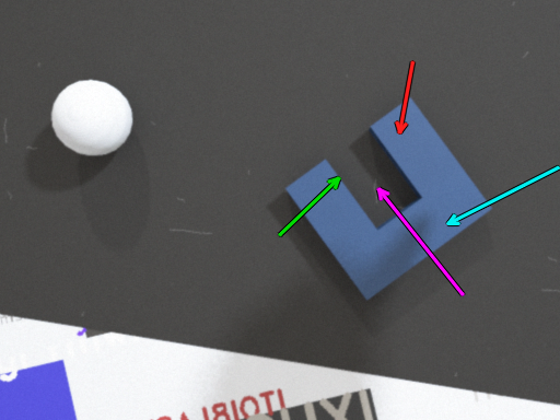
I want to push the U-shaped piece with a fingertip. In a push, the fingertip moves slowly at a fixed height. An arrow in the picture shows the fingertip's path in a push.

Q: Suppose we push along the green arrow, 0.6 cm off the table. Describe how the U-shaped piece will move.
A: It slides, and turns clockwise by about 25° (seen from above).
